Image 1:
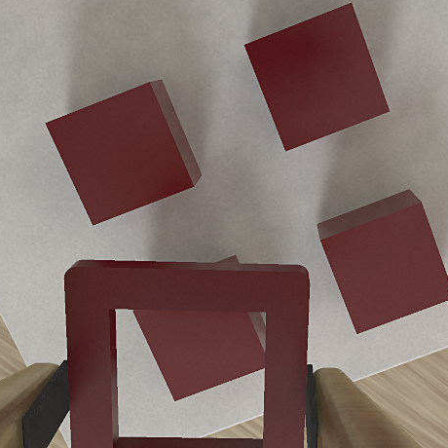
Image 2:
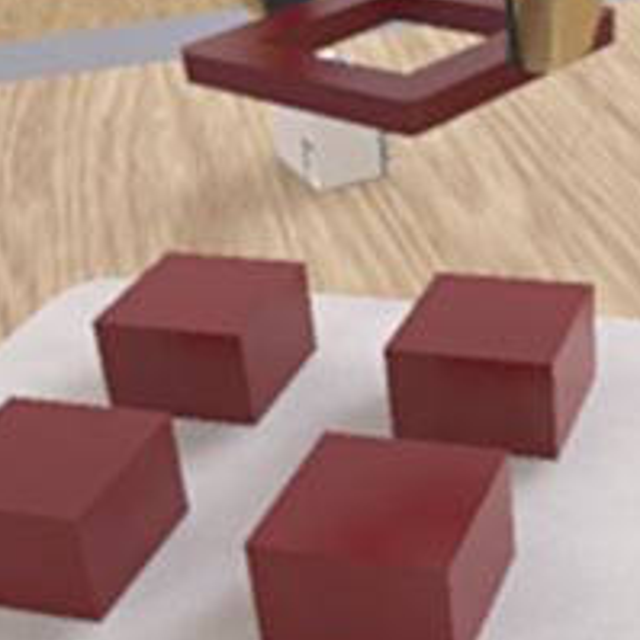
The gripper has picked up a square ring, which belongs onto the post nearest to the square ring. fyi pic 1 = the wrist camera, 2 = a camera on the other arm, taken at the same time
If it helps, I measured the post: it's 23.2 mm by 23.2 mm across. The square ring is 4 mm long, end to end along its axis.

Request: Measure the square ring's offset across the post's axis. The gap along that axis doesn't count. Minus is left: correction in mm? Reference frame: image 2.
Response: 8.8 mm

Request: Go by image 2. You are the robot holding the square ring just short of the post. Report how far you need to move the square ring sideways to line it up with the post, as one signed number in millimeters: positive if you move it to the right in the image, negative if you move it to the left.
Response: +8.8 mm

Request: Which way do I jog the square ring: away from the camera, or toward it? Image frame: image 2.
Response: away

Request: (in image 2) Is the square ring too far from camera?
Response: No

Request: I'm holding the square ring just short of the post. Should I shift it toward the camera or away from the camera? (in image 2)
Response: I should shift it away from the camera.
